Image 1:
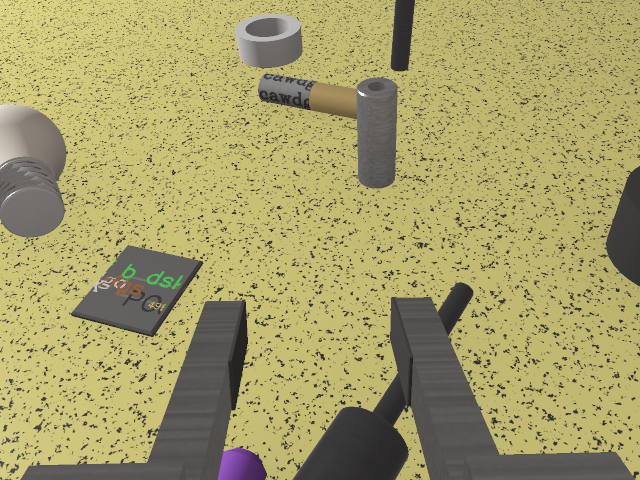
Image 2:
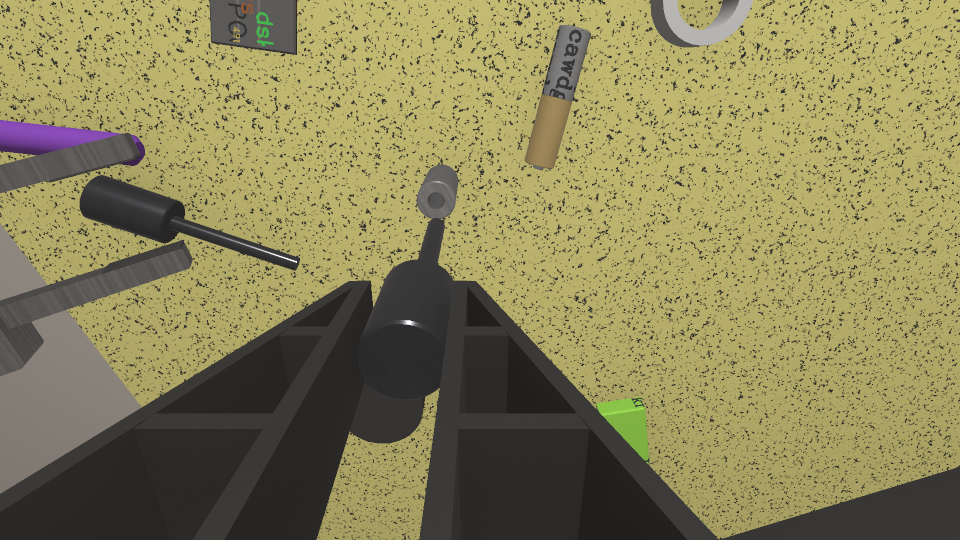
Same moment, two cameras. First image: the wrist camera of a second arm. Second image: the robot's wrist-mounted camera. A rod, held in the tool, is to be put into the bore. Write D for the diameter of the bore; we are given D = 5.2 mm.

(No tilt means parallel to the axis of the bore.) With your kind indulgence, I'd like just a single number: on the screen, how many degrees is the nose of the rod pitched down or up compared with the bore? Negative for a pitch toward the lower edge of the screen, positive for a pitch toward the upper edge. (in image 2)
+3°

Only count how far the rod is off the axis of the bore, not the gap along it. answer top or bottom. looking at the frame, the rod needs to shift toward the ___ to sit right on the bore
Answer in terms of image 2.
top

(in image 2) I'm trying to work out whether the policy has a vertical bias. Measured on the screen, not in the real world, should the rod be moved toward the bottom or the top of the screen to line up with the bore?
Top
